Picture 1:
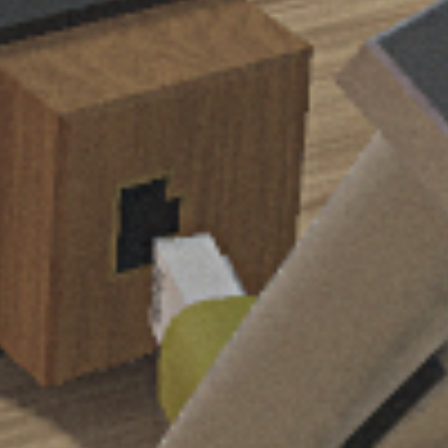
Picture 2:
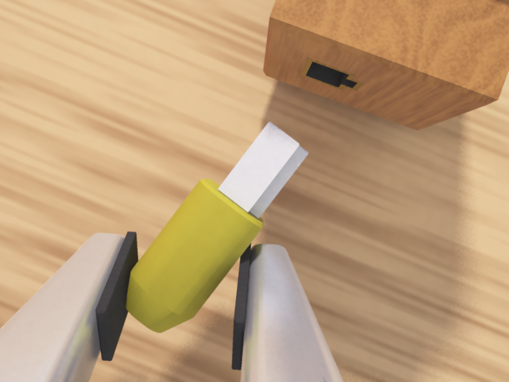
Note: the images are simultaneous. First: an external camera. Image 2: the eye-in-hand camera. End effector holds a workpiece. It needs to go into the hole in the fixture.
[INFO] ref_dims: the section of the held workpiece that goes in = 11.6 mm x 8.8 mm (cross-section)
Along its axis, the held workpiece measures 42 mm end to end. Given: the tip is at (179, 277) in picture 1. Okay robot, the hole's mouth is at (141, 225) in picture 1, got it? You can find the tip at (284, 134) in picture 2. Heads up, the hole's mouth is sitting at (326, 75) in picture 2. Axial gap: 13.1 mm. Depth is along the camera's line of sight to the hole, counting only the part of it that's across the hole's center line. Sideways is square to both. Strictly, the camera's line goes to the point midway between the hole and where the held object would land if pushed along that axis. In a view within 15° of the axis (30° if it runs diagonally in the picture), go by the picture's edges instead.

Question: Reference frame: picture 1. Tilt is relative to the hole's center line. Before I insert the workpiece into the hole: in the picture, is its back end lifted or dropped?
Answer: Dropped
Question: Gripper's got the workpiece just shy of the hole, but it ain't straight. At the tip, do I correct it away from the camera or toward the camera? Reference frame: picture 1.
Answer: Toward
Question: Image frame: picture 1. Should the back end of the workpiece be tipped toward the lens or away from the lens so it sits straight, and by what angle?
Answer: Away from the lens, 10°
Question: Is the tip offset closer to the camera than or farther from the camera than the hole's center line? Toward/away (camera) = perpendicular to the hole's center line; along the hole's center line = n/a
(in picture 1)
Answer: closer
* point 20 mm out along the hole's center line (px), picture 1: (237, 306)
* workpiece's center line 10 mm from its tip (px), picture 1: (204, 329)
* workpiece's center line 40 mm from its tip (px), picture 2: (153, 307)
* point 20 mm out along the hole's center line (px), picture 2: (289, 177)
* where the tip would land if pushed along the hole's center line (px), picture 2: (308, 67)
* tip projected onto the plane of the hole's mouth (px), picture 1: (117, 225)
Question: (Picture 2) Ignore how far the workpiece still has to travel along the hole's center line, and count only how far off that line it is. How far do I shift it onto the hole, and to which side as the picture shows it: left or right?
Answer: 3.5 mm to the right
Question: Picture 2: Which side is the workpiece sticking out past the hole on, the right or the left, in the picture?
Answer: left
